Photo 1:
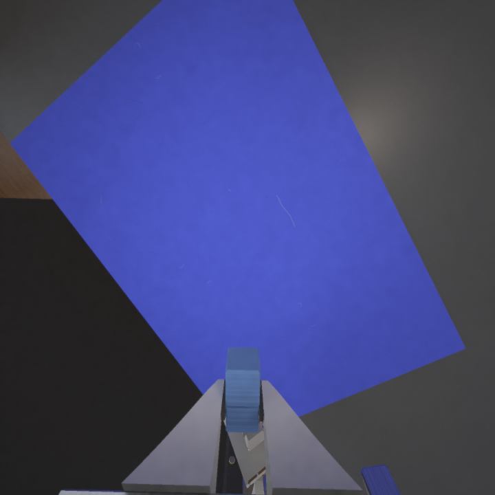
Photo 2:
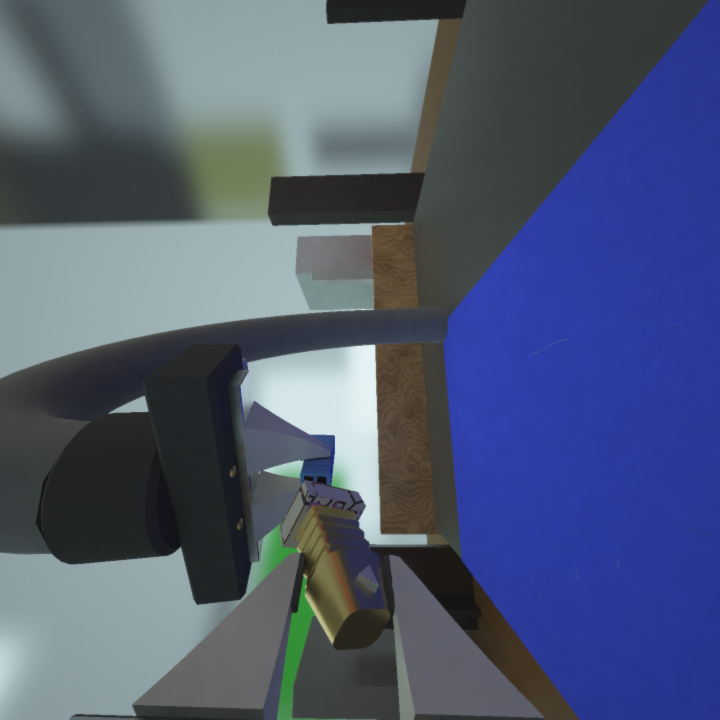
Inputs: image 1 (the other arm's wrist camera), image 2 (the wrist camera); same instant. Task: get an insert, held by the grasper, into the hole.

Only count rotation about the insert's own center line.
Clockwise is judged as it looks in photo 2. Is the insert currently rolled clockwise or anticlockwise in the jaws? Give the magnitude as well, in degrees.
27° clockwise

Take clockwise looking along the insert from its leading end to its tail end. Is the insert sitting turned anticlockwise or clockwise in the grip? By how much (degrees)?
27° anticlockwise

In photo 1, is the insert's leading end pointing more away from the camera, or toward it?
Toward
